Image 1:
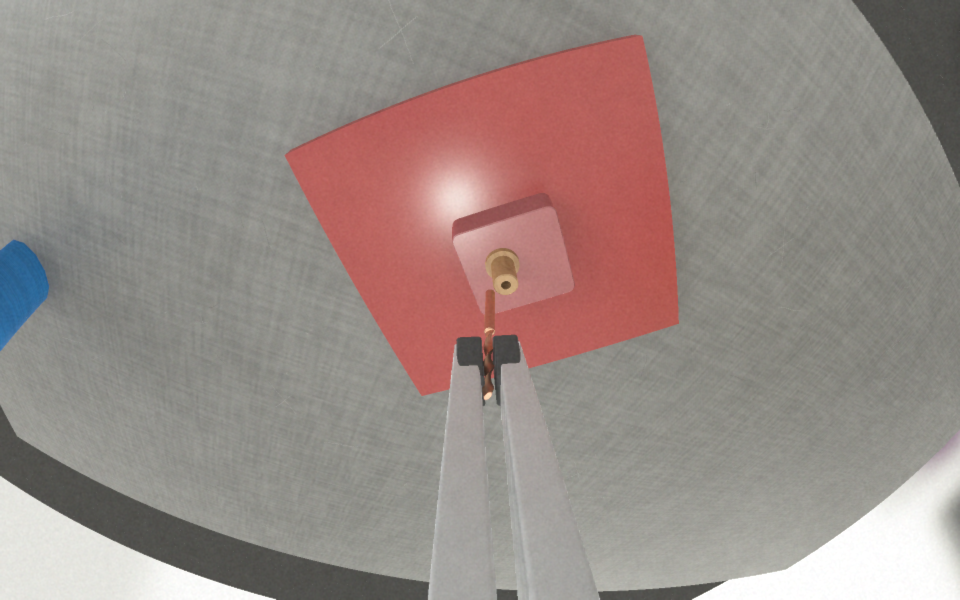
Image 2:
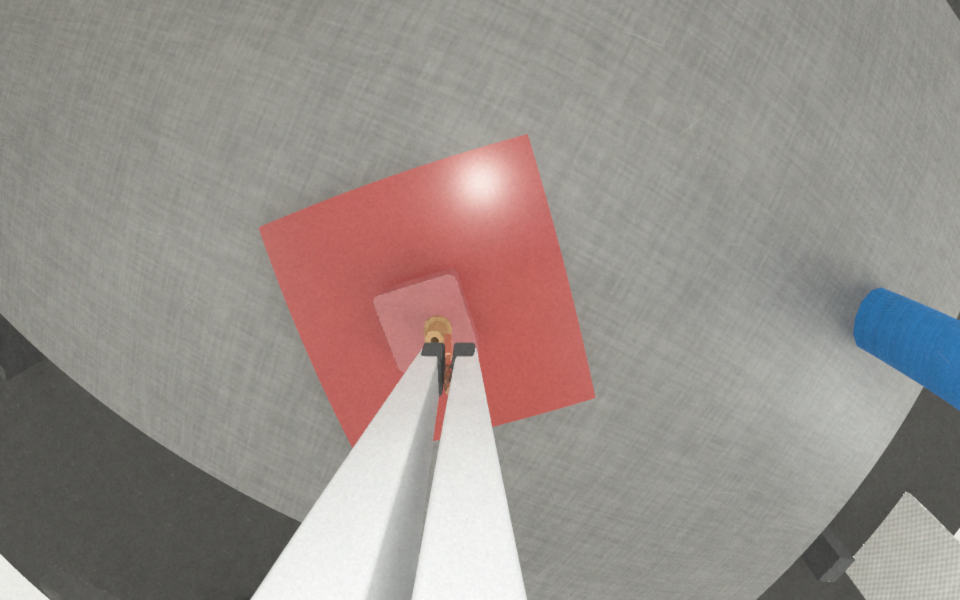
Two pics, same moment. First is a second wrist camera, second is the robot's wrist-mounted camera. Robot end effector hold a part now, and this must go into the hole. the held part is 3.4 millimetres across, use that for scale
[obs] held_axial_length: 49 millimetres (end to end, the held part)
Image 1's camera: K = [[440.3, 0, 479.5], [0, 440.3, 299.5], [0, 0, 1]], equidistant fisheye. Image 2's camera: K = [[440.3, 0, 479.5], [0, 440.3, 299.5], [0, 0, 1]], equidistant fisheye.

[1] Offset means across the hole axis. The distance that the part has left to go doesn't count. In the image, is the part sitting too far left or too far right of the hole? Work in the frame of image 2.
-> Right
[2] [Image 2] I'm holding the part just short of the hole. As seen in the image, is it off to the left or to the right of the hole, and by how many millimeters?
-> To the right, 5.0 mm
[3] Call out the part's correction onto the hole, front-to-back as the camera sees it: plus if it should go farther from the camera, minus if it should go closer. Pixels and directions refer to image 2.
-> +3.6 mm
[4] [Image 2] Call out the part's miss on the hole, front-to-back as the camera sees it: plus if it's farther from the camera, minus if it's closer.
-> -3.6 mm
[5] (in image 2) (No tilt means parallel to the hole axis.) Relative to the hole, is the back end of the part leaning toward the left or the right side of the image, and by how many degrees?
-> Toward the right side, 4 degrees
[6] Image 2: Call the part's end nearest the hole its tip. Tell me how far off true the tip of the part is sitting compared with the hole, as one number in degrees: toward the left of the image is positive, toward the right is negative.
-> 4°
